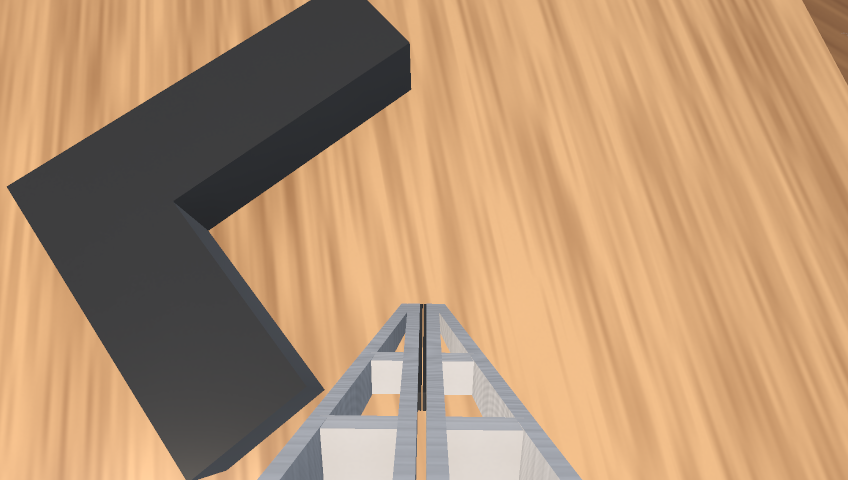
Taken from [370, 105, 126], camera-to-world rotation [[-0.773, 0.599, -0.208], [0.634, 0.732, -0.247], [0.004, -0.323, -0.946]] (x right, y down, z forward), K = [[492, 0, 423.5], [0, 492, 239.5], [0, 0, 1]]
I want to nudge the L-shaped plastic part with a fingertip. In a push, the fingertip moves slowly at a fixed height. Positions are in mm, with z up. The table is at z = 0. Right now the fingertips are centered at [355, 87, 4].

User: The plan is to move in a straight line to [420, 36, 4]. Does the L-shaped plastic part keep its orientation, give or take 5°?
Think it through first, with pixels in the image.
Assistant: The push goes from [423, 310] to [91, 318].
In the image, it goes mostly left.
The center of mass is at [223, 197]. Projected to the push's height, it's at [231, 206].
The push's line passes below the center of mass.
Pushing left, below the center of mass, turns it clockwise.
Answer: No.
